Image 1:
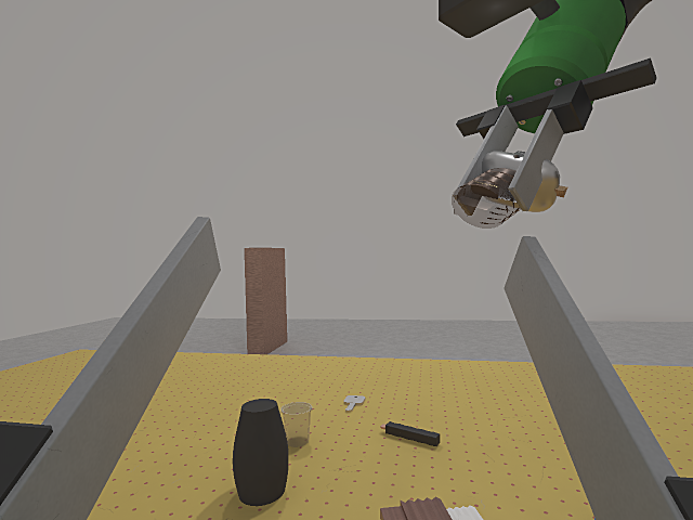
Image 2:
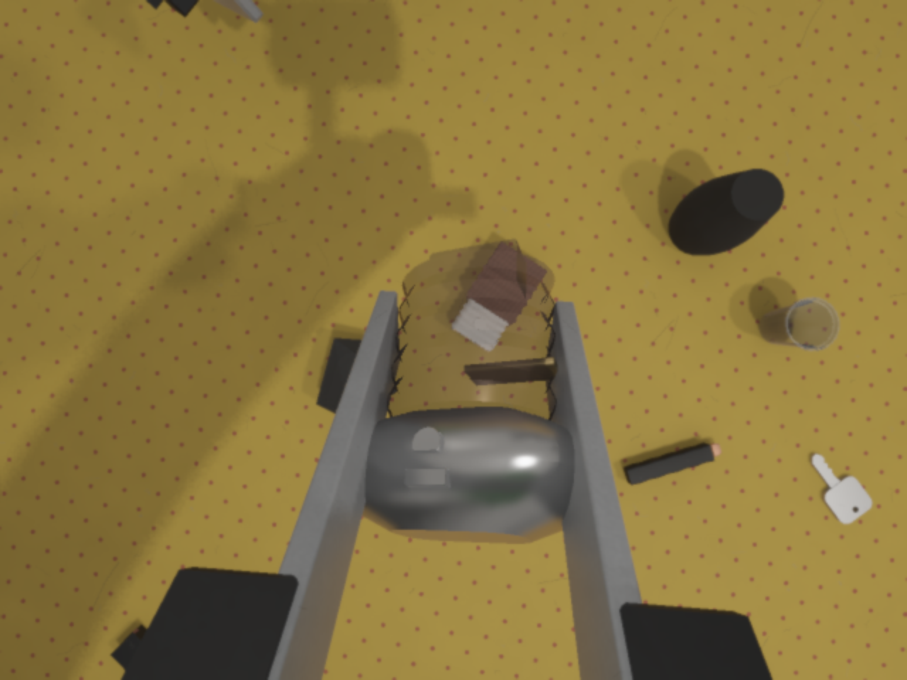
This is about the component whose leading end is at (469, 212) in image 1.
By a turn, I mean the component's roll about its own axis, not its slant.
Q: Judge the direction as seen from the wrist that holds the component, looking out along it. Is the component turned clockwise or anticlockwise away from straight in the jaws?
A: Anticlockwise
